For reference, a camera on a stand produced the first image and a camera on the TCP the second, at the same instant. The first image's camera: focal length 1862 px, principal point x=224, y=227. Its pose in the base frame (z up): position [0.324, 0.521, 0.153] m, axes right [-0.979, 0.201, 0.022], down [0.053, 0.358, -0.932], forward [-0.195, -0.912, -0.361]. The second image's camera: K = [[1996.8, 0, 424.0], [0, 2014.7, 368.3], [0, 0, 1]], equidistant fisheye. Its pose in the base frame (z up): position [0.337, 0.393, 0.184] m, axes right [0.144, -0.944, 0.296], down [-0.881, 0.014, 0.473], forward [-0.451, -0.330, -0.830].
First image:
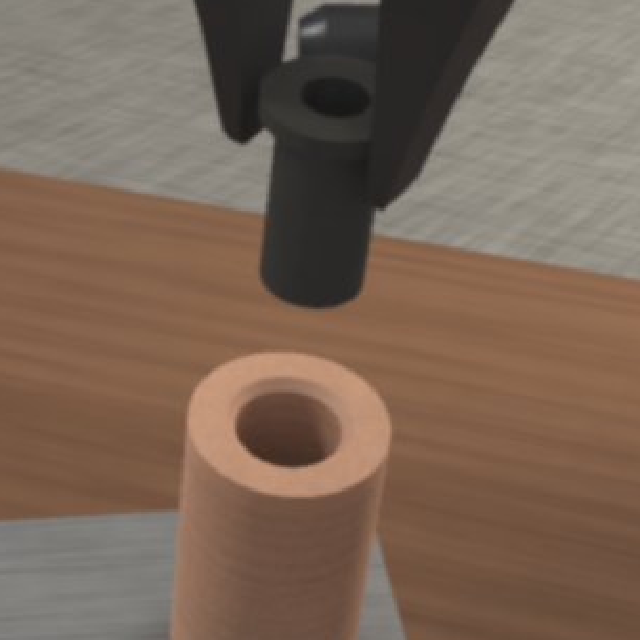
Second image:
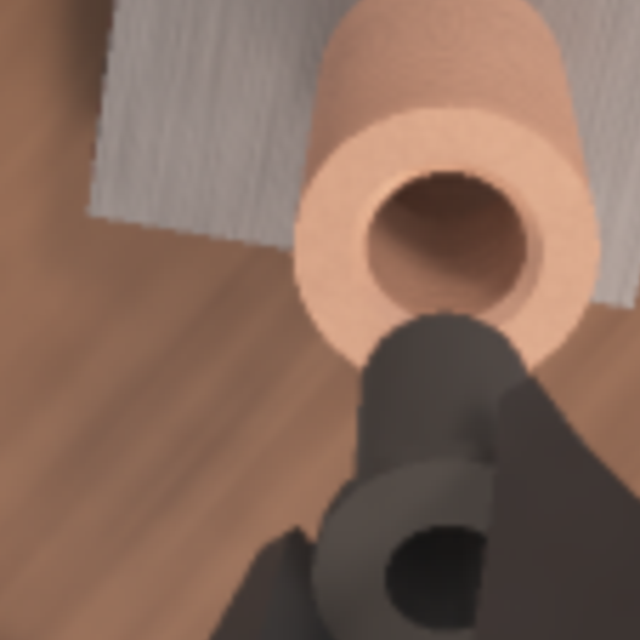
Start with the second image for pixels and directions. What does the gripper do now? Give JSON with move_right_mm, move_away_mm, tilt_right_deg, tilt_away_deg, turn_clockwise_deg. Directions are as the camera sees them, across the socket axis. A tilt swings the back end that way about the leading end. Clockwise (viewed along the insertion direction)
{"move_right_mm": 0.3, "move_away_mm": -0.2, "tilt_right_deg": 0, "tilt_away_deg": 0, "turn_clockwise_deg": 0}
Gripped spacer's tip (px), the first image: x=311, y=274
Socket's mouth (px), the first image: x=289, y=421
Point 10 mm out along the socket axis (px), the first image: x=298, y=354
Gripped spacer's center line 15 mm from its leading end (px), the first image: x=327, y=157
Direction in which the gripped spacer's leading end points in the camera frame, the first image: [-0.07, 0.78, 0.62]
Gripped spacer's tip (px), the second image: x=444, y=389
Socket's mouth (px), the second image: x=446, y=253
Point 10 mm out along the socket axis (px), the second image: x=447, y=311
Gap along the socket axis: 21.4 mm
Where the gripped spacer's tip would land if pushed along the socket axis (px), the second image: x=441, y=256
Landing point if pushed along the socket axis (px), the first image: x=292, y=423
